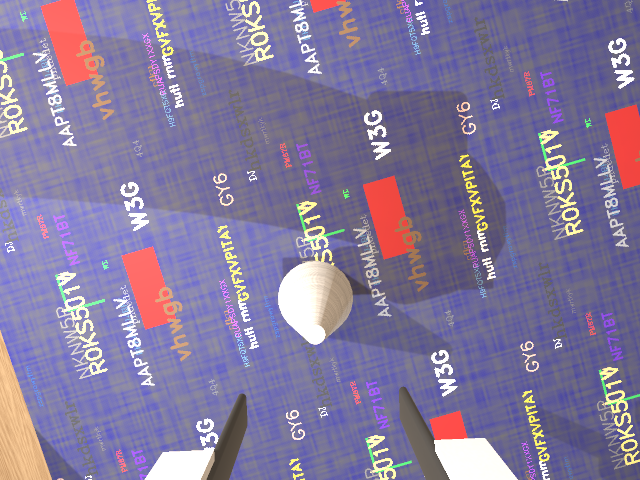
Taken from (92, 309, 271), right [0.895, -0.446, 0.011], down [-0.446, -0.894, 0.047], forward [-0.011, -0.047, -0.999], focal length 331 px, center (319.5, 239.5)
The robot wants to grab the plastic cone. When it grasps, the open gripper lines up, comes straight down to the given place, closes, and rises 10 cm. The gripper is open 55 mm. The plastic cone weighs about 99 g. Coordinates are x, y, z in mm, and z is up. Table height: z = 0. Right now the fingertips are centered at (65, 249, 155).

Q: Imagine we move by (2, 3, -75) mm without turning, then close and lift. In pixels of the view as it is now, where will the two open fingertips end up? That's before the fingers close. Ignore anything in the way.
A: (275, 333) and (368, 329)

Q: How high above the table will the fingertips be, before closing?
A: 80 mm

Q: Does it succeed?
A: Yes
